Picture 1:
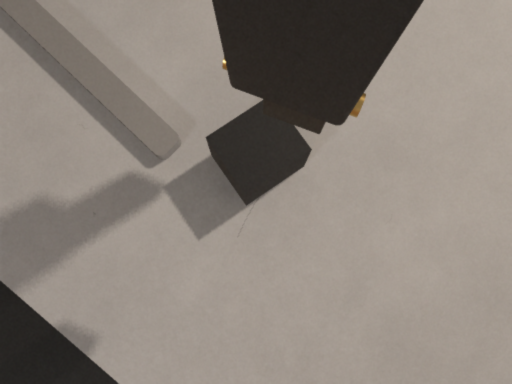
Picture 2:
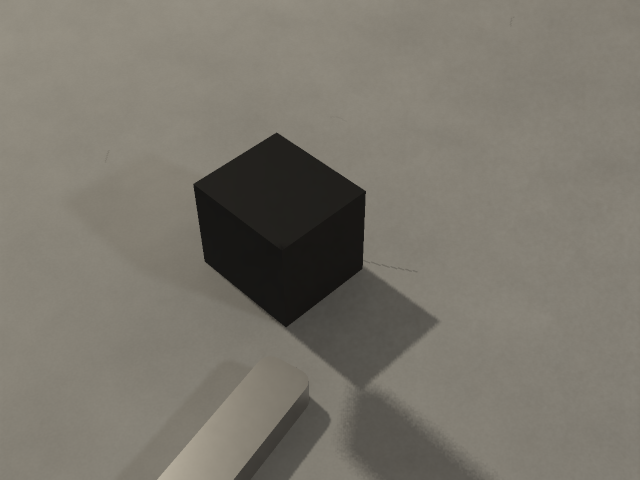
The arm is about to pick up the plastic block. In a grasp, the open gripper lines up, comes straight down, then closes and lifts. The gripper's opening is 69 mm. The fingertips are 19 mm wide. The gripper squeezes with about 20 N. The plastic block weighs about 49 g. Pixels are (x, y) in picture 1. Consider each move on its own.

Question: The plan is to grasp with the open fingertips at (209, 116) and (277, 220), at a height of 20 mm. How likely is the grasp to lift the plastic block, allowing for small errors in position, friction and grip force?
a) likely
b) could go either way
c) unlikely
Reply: a

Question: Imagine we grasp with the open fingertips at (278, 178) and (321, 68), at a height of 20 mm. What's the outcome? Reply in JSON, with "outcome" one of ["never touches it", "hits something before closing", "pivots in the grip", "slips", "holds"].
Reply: {"outcome": "hits something before closing"}

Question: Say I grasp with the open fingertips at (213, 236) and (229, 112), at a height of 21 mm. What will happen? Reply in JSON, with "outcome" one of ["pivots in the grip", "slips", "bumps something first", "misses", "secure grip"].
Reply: {"outcome": "slips"}
